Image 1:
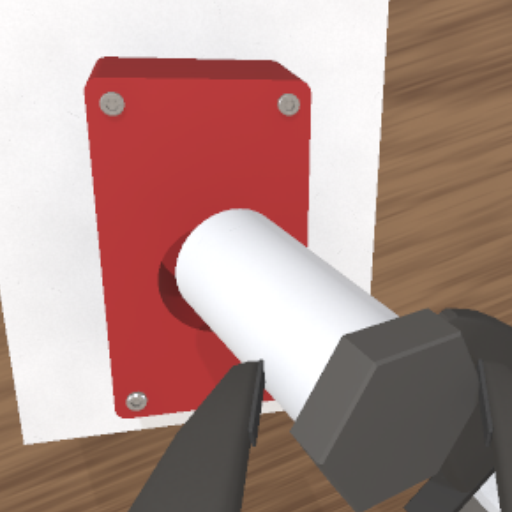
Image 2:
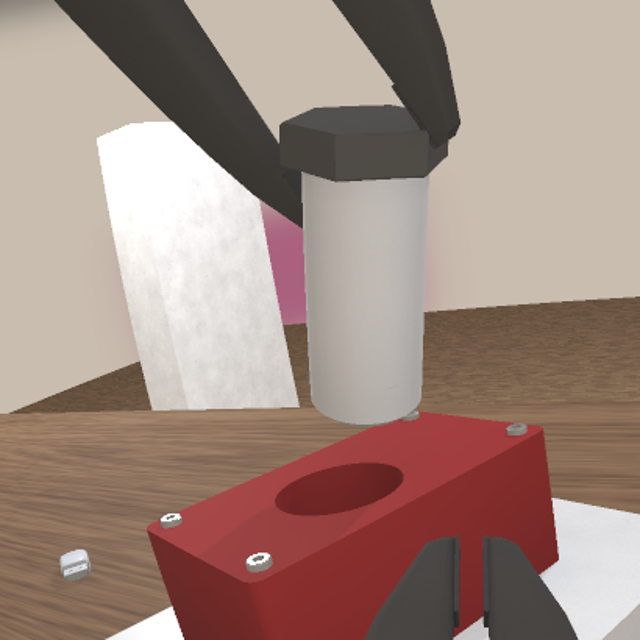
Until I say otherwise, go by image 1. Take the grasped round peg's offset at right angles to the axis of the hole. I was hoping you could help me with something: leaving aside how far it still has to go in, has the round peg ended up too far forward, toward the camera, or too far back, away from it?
forward
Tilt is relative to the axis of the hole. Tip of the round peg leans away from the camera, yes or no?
No
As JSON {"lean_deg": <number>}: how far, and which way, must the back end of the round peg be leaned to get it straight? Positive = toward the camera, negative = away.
{"lean_deg": 9}
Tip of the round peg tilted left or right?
Left
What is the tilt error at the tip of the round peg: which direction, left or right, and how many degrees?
Left, 18°
